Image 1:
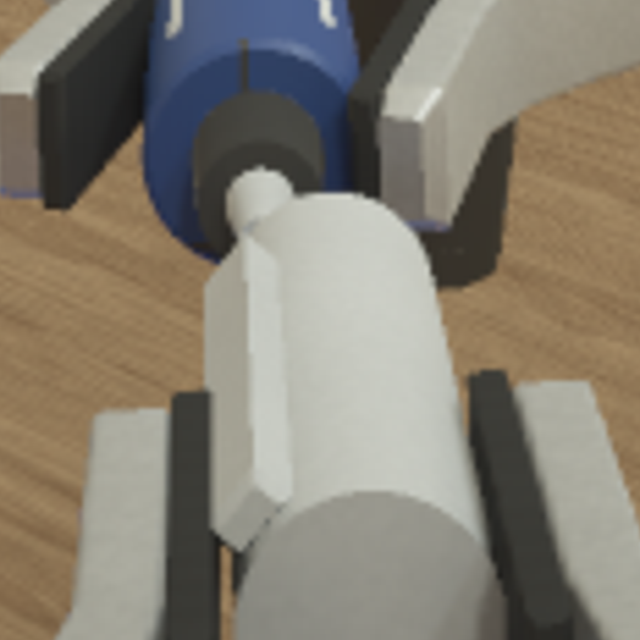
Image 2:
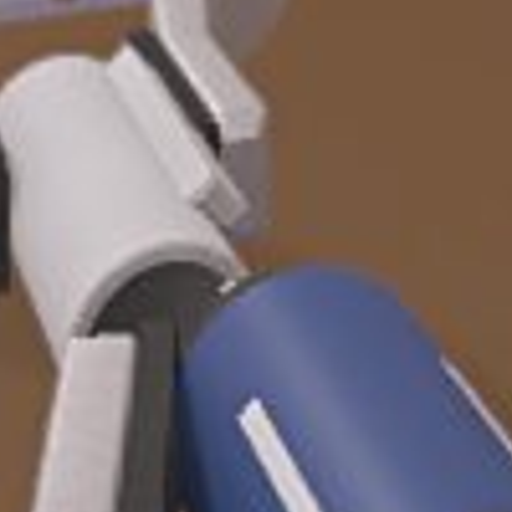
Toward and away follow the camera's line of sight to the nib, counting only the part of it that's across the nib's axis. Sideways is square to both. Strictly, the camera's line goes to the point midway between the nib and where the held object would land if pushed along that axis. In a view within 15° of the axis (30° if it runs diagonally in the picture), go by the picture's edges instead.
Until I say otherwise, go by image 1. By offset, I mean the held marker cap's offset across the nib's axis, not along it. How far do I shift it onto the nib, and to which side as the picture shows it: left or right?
4.1 mm to the left

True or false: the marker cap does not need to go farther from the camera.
True

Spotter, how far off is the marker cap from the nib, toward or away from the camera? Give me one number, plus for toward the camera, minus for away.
-3.1 mm

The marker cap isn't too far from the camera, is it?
Yes, it is.
